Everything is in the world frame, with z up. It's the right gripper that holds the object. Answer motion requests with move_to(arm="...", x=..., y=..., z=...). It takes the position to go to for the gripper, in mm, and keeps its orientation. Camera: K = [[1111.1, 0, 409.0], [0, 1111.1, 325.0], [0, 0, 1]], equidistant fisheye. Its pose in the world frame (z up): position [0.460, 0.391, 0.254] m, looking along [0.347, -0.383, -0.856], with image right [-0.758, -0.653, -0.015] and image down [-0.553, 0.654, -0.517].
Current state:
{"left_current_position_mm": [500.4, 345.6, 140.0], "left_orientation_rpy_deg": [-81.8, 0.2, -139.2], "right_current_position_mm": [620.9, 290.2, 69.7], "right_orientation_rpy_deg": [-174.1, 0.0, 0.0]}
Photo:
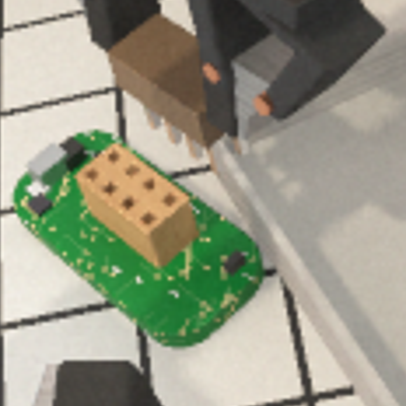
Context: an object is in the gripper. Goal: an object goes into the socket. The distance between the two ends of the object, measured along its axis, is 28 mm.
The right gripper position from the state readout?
[620.9, 290.2, 69.7]
